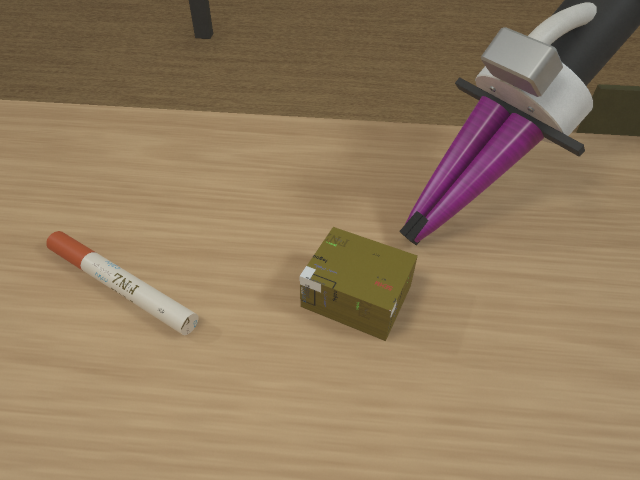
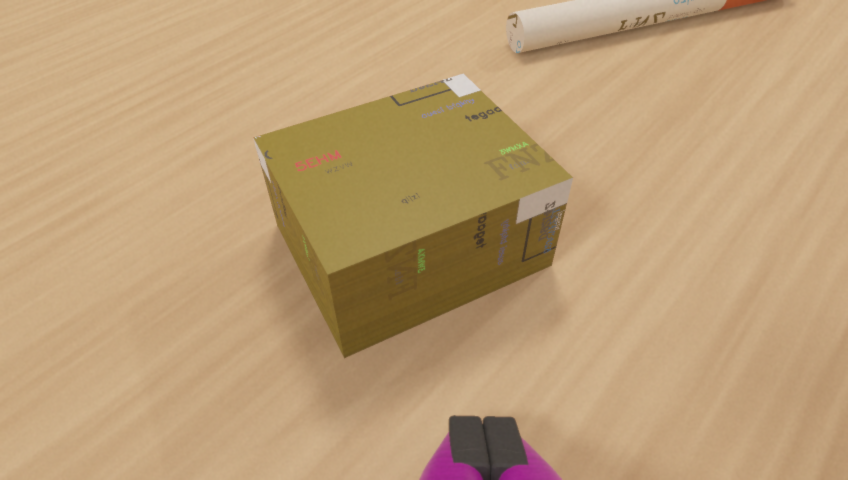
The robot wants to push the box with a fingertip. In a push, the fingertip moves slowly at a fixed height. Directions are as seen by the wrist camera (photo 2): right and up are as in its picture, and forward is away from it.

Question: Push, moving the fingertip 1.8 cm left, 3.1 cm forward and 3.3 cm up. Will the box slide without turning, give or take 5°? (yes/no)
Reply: no

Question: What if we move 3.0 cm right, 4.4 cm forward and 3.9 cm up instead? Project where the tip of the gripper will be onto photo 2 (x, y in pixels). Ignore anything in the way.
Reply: [572, 253]
